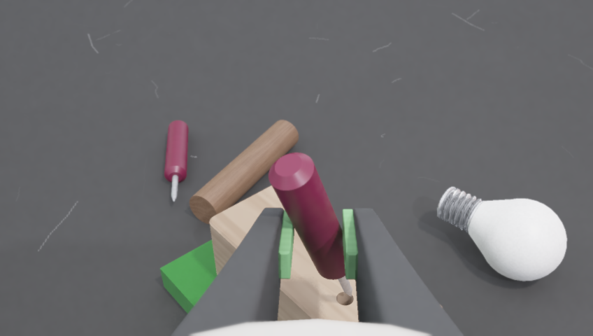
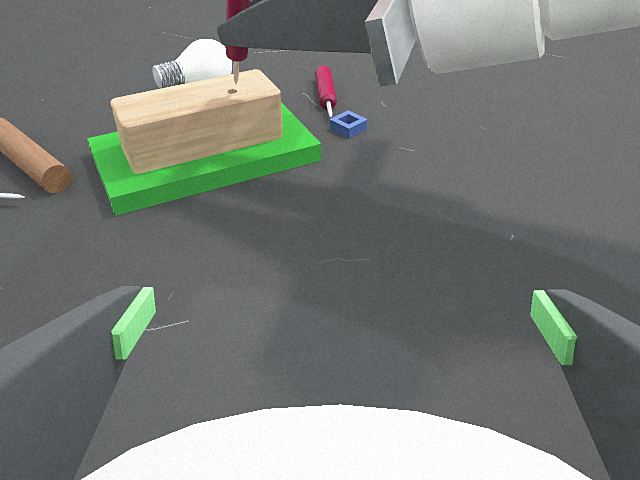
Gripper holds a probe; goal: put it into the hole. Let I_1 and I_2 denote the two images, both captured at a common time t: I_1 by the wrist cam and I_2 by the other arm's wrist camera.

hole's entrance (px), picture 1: [344, 298]
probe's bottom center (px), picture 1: [350, 295]
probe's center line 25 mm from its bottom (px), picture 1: [328, 249]
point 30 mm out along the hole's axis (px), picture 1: [349, 219]
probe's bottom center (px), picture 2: [235, 84]
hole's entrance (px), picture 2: [232, 91]
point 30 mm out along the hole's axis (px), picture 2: [225, 29]
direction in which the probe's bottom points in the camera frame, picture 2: [-0.14, 0.52, 0.84]
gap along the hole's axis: 3.0 mm
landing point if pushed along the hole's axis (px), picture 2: [236, 90]
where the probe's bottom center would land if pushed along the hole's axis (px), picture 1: [350, 303]

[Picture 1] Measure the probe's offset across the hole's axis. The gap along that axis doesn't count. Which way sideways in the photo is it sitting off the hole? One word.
right

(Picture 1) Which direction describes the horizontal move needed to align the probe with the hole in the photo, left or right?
Left

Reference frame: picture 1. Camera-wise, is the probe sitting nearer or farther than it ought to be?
nearer

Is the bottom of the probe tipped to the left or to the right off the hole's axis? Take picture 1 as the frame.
right

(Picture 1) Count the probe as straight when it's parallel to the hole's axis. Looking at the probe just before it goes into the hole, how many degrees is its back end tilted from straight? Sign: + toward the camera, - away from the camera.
+15°

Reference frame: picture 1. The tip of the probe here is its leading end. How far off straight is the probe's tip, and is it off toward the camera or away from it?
15°, away from the camera

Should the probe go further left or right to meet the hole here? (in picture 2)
left

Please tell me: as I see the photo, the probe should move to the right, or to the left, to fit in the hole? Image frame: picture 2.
To the left
